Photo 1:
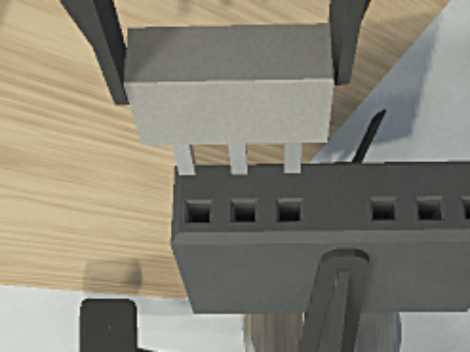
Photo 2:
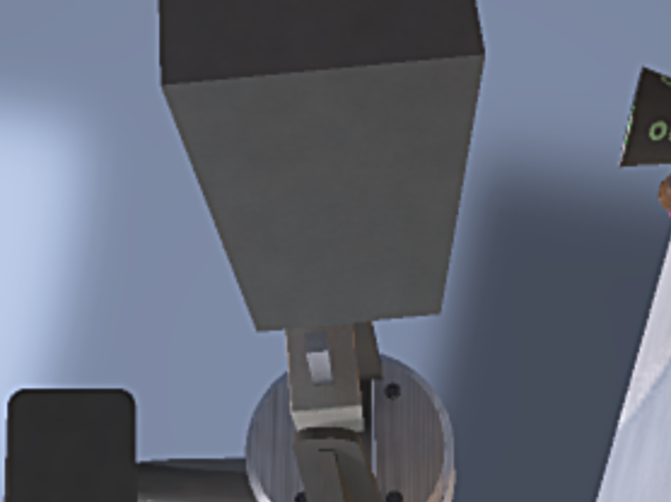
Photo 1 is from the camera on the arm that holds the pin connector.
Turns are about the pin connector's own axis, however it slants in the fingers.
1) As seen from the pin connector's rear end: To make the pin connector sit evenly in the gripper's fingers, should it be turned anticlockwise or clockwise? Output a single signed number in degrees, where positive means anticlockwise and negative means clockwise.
5.3
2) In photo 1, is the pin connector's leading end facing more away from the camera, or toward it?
away
